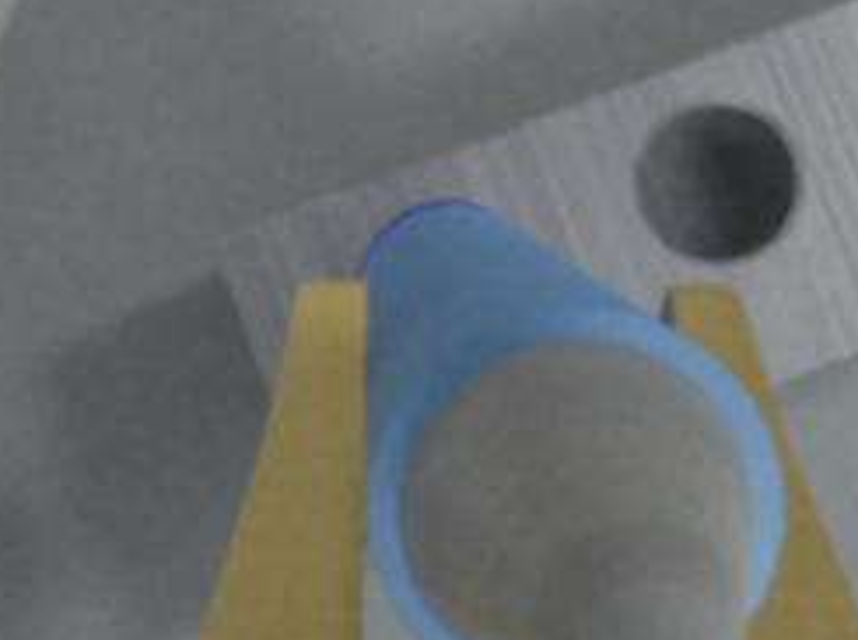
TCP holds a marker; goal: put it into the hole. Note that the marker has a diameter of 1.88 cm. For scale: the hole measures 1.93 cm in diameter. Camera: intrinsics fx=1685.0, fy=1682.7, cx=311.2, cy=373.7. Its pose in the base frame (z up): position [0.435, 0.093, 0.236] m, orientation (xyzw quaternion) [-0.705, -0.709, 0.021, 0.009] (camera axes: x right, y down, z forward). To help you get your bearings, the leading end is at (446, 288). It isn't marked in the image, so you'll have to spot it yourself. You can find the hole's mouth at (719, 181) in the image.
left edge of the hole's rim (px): (640, 181)
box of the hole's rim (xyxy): [640, 103, 798, 259]
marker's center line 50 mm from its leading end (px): (485, 356)
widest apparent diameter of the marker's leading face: 161 px
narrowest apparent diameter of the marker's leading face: 158 px
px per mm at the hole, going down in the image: 8.1
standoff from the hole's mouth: 29.0 mm
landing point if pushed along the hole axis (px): (431, 310)
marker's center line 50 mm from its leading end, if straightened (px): (489, 226)
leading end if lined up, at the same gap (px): (782, 138)
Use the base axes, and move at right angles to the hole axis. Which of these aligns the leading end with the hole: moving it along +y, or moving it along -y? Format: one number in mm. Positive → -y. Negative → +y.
-35.0
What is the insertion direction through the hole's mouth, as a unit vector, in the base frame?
[0.00, 0.00, -1.00]
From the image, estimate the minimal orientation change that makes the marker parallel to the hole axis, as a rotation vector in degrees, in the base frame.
[0, -11, 0]
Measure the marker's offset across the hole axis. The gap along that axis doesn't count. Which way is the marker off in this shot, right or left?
It's off to the left.
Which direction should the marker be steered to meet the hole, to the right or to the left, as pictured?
It should be steered to the right.
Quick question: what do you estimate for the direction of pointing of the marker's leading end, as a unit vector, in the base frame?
[-0.19, 0.00, -0.98]
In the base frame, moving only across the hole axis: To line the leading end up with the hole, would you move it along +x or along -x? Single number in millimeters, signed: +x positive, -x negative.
-16.0
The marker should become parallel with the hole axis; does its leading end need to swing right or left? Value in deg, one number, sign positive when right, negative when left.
-0.3
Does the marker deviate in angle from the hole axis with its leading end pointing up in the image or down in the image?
up
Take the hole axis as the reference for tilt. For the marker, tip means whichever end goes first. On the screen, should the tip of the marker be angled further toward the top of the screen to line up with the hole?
No
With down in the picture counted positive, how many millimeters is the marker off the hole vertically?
15.8 mm
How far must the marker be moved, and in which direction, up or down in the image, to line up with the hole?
15.8 mm up
